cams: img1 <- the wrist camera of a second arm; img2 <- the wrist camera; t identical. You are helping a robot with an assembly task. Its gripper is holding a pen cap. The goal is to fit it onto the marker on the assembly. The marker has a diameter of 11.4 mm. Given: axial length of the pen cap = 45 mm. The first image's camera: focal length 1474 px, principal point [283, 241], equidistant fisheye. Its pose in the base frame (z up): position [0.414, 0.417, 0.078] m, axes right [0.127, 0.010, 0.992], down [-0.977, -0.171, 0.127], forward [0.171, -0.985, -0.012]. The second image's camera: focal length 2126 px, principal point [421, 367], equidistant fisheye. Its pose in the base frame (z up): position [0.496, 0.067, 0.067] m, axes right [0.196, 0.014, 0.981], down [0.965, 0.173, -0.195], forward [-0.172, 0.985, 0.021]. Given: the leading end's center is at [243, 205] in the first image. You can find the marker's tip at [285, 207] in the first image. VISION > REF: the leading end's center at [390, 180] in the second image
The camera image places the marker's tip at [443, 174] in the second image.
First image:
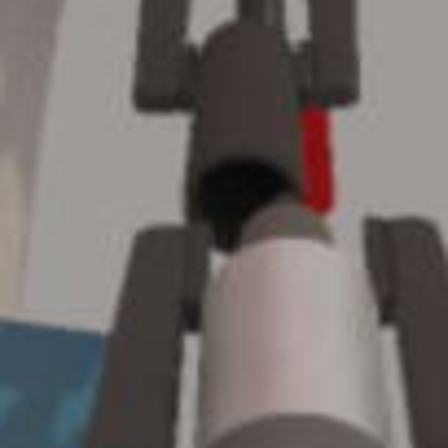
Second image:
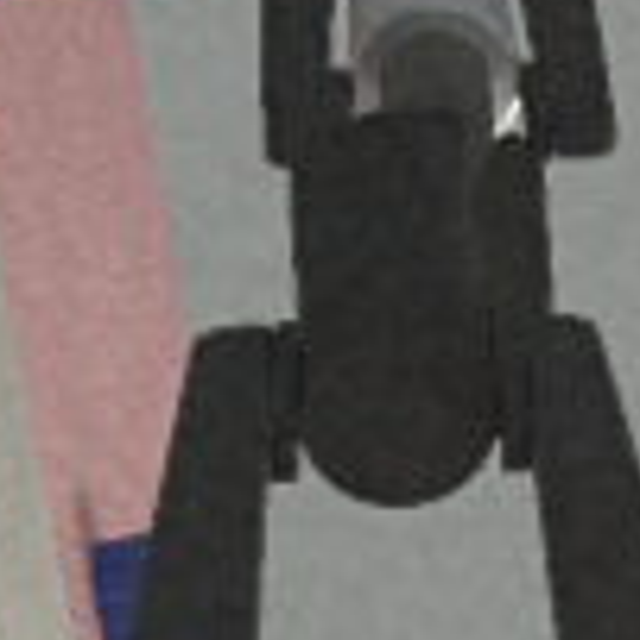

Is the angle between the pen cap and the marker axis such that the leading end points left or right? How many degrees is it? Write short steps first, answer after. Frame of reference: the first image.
Leading end at [243, 205]
30 mm back along its center line: [245, 105]
If it were straight, that would be at [245, 100]
The difference has a component of 0.2 px left
At about 7.57 px/mm, that's 0.2 / 7.57 = 0.0 mm
Its rear end leans asin(0.0 / 30) = 0° that way
So: 0 degrees

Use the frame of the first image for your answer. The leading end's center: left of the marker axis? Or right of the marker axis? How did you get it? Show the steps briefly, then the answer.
Leading end at [243, 205], marker at [285, 207]
Gap along the axis ≈ 0.3 mm
Pushed straight on, it lands at [243, 207]
Its miss has a component of 42.3 px left
Scale that way ≈ 8.8 px/mm
Offset = 42.3 / 8.8 = 4.8 mm
So: Left

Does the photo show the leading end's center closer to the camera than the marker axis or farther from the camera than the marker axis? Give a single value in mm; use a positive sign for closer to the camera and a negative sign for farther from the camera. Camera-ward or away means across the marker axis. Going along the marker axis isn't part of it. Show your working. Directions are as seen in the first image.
Leading end at [243, 205], marker at [285, 207]
Gap along the axis ≈ 0.3 mm
Pushed straight on, it lands at [243, 207]
Its miss has a component of 0.4 px closer to the camera
Scale that way ≈ 7.68 px/mm
Offset = 0.4 / 7.68 = 0.1 mm
So: 0.1

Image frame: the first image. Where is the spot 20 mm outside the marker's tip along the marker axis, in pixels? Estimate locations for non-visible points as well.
[283, 133]

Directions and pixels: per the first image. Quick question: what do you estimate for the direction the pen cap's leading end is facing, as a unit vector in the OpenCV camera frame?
[0.01, 0.47, -0.88]

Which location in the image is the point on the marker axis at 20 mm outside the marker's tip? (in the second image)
[452, 273]

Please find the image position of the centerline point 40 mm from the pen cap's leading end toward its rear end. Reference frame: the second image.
[397, 389]

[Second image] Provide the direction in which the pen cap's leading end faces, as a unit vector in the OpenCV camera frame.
[-0.03, -0.47, 0.88]

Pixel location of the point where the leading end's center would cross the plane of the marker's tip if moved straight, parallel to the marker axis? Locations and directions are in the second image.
[390, 178]
